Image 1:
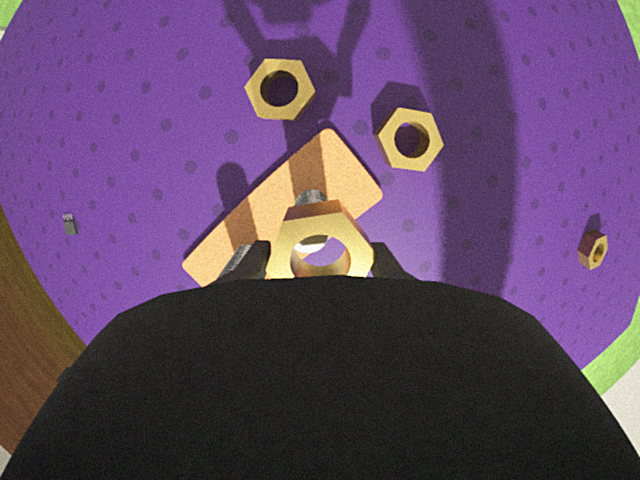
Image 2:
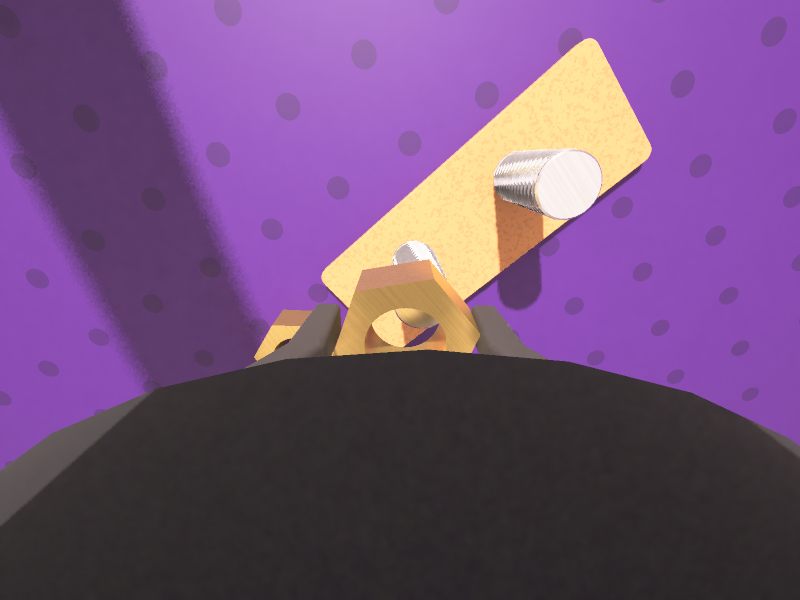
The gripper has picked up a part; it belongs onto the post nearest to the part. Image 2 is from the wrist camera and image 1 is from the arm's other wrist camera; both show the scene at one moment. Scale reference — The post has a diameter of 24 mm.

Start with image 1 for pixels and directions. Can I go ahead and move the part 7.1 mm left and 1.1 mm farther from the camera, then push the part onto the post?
Yes. It's already straight, so go ahead.
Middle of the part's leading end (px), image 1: [320, 242]
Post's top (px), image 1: [306, 233]
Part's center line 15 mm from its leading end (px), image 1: [320, 257]
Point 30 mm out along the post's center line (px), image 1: [301, 260]
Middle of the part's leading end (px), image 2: [405, 316]
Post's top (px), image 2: [422, 302]
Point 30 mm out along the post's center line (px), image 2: [431, 340]
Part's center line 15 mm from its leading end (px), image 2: [405, 337]
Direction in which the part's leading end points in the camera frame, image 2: [-0.01, -0.38, 0.92]
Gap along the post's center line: 12.4 mm
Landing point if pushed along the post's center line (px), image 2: [404, 303]
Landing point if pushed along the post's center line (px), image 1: [320, 233]
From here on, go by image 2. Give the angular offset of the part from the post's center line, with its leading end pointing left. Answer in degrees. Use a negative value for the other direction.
-2
